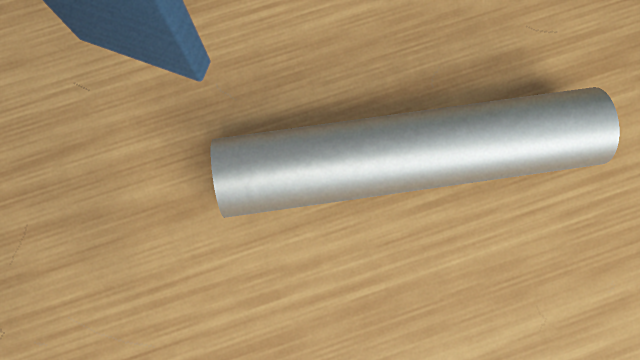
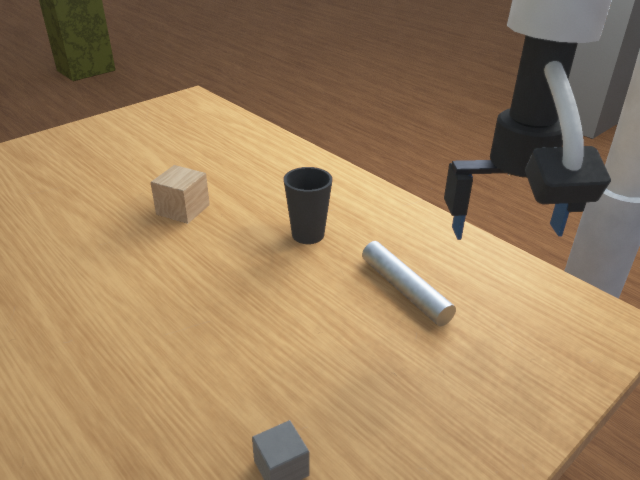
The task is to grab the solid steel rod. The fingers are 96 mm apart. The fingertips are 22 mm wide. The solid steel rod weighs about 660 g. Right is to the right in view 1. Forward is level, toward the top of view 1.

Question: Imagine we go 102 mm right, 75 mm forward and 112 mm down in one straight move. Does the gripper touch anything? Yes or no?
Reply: No
